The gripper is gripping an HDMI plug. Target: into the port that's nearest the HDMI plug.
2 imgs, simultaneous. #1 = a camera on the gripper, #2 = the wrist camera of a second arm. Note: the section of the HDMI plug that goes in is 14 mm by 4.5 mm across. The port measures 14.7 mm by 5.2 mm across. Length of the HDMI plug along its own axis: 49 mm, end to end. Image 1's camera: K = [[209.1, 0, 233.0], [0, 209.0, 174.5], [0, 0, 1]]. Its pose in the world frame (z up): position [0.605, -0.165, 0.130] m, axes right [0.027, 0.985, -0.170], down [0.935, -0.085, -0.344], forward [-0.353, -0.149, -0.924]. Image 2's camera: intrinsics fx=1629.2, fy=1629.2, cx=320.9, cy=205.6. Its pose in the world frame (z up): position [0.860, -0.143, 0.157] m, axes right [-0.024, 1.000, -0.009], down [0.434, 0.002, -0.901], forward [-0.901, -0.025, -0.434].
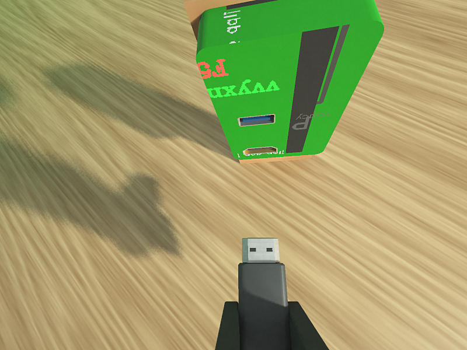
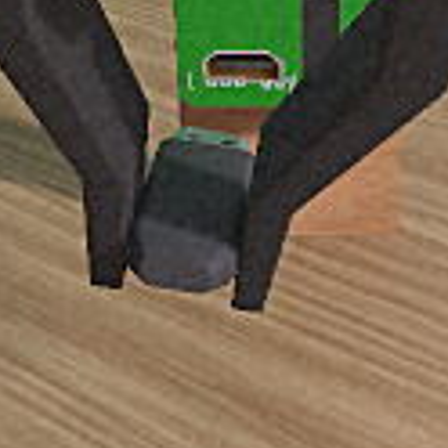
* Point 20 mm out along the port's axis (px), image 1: (262, 192)
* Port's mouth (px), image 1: (259, 150)
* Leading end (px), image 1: (259, 238)
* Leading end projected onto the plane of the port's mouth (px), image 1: (256, 150)
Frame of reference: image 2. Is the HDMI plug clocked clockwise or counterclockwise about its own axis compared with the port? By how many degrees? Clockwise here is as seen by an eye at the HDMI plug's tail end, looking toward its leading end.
10 degrees clockwise
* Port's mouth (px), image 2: (242, 66)
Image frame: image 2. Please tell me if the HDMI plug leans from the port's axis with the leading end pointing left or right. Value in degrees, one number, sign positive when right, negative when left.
0
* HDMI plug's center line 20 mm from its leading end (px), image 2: (198, 191)
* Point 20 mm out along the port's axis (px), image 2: (232, 104)
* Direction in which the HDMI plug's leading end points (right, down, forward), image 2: [0.05, -0.44, 0.90]
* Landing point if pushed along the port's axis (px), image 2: (234, 64)
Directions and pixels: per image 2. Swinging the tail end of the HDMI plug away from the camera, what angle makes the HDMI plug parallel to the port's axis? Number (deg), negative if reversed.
0
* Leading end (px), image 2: (212, 142)
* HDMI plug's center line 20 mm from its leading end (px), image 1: (262, 296)
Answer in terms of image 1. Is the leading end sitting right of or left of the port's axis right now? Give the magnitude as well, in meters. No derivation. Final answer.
0.0017 m left
